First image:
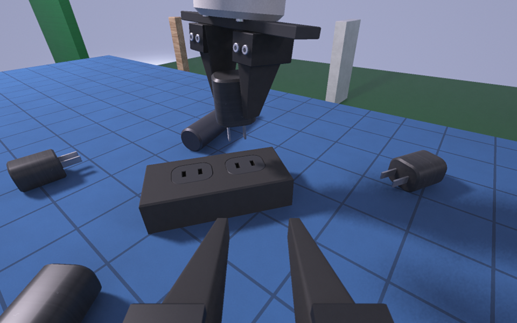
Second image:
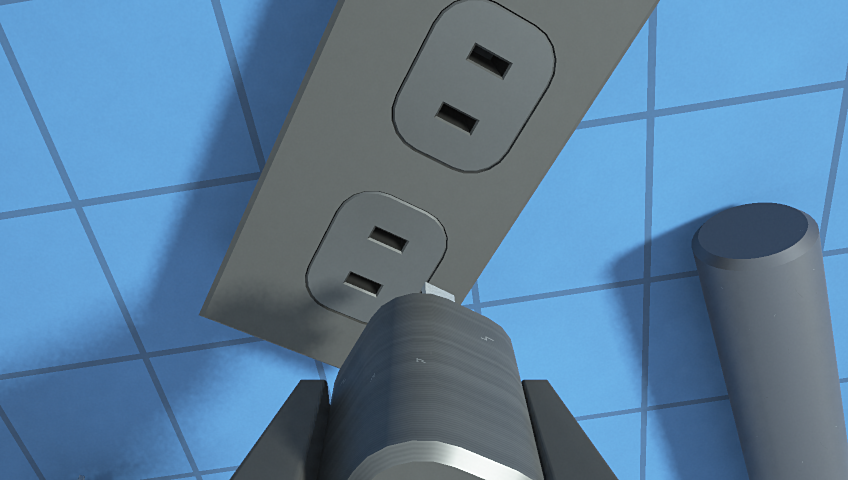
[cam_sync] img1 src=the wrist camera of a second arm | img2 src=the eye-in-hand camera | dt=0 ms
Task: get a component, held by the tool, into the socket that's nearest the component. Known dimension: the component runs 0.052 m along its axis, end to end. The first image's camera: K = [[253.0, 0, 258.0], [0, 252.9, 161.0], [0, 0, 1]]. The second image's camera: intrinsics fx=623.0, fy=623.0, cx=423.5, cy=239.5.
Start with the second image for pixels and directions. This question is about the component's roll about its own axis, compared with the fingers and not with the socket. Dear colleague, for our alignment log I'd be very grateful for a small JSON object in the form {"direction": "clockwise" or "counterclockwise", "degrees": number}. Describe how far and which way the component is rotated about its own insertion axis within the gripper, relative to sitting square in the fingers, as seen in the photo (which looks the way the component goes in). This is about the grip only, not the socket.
{"direction": "clockwise", "degrees": 29}
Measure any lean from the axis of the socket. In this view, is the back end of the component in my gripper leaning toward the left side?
Yes
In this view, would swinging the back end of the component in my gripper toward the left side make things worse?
Yes
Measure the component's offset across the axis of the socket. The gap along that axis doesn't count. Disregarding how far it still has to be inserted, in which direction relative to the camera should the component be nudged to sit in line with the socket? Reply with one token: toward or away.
toward
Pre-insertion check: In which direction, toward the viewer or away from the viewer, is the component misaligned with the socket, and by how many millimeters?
Away from the viewer, 0.7 mm
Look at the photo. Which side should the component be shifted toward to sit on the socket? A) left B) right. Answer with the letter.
A
